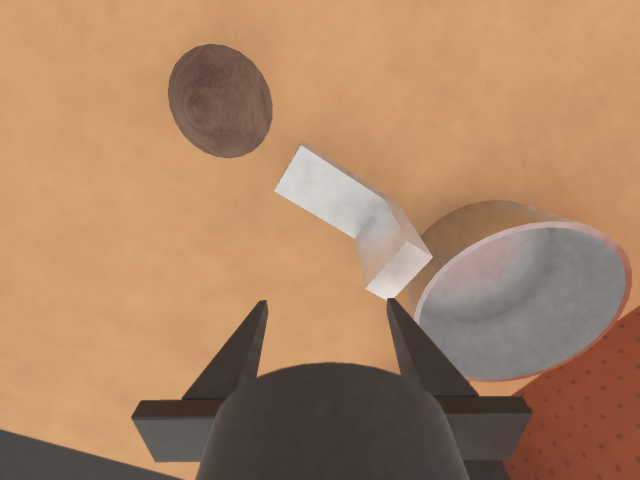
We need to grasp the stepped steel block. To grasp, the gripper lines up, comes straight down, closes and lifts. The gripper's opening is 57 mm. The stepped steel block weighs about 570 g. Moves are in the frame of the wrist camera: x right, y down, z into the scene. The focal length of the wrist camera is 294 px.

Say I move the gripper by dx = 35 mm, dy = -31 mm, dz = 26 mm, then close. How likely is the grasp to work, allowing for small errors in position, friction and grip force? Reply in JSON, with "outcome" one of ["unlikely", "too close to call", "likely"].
{"outcome": "likely"}

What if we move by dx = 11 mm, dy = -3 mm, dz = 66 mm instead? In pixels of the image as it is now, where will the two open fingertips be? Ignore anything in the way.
[300, 280] and [381, 279]

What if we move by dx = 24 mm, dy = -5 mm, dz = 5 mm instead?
[317, 292] and [432, 290]
